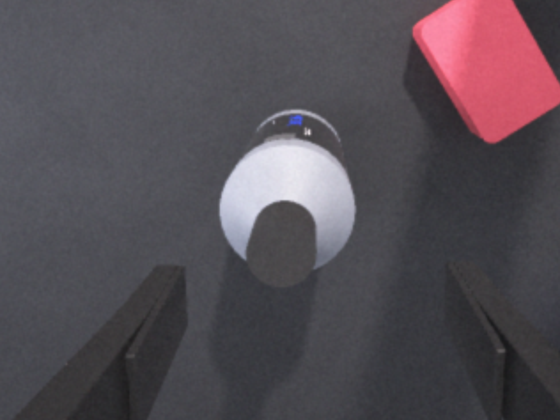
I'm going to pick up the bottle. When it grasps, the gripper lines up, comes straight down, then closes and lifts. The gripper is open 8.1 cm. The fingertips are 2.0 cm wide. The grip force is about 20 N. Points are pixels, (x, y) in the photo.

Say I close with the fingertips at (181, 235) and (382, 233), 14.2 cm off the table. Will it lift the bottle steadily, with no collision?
Yes.
